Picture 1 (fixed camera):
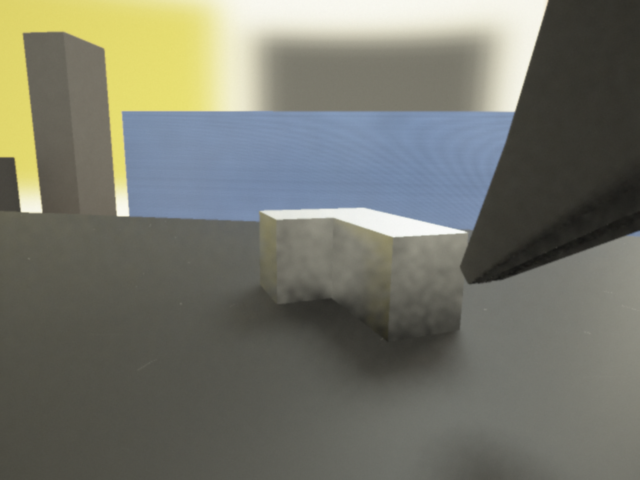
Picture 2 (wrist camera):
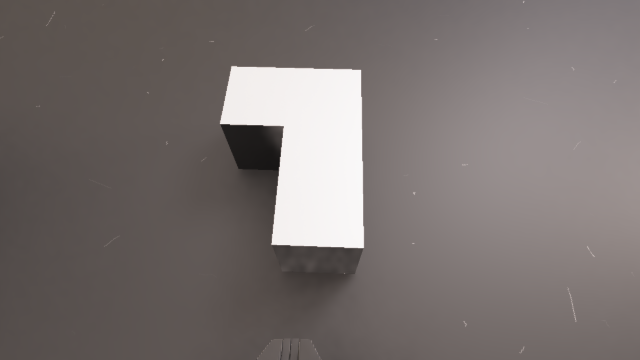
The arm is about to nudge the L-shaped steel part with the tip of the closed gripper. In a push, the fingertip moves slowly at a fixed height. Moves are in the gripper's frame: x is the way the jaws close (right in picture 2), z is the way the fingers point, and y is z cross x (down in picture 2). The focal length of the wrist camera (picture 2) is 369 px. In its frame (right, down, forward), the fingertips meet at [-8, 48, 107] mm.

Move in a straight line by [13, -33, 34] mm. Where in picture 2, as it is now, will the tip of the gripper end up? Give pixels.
[333, 197]

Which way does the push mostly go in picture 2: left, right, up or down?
up

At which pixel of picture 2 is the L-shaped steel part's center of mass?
[306, 157]

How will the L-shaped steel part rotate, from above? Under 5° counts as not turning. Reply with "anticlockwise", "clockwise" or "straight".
anticlockwise

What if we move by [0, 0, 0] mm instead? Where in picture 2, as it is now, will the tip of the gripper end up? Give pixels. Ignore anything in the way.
[291, 343]

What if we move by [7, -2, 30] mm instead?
[316, 279]

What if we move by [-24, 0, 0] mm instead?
[208, 344]

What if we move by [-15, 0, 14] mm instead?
[249, 313]
